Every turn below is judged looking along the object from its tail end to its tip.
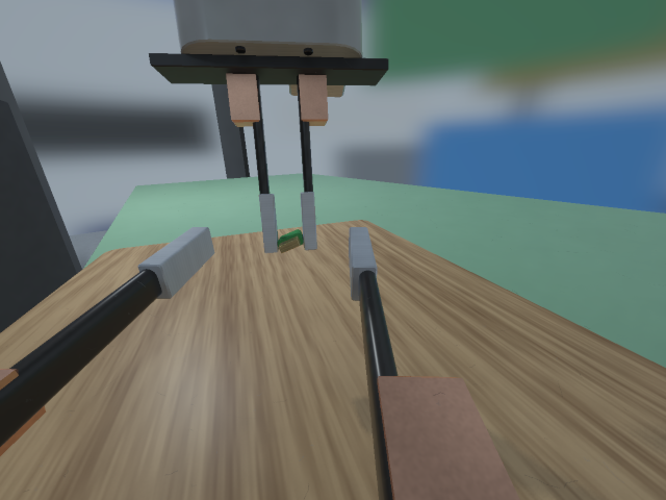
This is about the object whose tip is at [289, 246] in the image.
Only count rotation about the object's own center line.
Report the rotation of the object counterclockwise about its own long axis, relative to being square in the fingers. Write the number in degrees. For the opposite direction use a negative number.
-19.9
